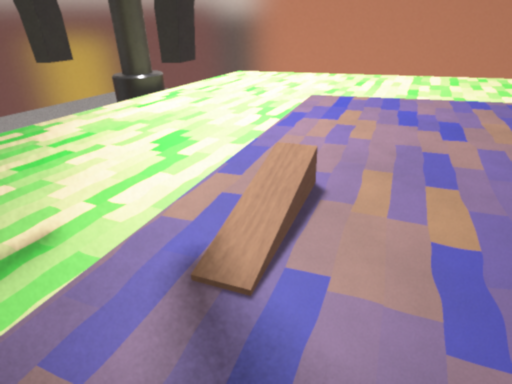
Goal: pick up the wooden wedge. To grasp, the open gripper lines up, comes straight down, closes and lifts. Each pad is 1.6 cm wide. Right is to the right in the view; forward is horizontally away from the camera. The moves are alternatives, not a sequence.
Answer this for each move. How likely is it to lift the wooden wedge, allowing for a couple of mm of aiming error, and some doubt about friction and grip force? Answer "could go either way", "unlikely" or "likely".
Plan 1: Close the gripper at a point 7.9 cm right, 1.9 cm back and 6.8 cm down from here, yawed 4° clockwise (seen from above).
likely
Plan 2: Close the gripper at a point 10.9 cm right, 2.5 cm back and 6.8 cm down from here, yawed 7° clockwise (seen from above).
unlikely
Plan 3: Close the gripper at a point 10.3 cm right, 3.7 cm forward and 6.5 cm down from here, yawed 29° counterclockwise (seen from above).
unlikely
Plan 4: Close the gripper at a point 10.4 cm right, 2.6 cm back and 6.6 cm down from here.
unlikely
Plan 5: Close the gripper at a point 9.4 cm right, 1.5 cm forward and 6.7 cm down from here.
likely
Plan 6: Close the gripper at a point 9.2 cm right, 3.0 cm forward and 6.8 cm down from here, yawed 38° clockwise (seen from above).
unlikely
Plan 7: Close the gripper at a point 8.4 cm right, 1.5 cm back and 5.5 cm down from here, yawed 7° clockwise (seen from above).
unlikely
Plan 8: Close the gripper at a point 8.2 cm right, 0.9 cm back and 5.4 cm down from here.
unlikely
